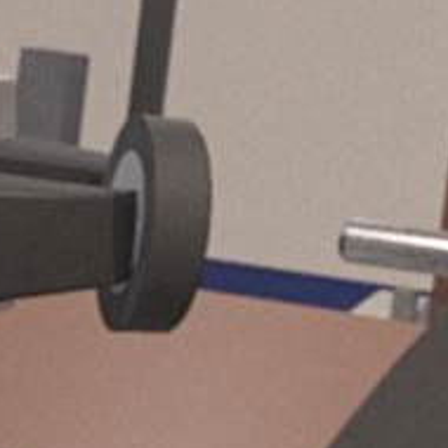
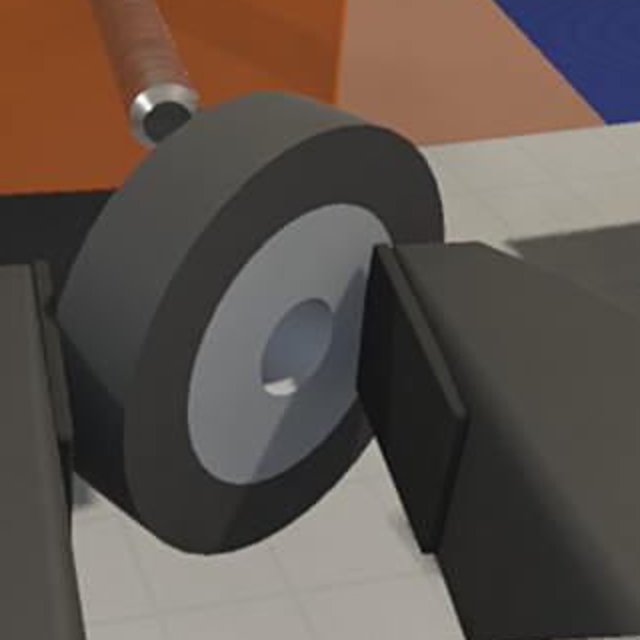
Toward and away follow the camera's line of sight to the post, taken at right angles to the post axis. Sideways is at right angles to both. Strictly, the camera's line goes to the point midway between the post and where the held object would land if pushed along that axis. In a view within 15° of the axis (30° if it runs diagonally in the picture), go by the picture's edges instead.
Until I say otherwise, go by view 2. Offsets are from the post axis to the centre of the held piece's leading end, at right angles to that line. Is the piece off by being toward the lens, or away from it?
Away from the lens, 1.7 mm.
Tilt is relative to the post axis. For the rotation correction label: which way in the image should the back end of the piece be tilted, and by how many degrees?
Left, 33°
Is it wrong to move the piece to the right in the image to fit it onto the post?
No
